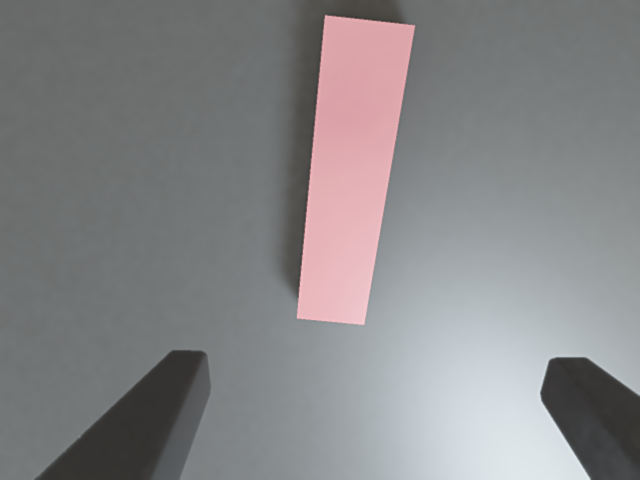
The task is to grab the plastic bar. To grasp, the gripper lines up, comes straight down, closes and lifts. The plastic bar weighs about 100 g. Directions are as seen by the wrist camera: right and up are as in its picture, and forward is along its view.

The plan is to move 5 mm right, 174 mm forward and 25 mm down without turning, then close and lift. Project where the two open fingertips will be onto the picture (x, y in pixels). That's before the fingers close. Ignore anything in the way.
(293, 321) and (399, 323)

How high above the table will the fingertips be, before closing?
7 mm

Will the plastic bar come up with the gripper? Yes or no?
No

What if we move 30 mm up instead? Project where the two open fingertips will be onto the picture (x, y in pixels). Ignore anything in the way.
(209, 215) and (544, 220)

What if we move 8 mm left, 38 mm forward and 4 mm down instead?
(215, 341) and (443, 345)
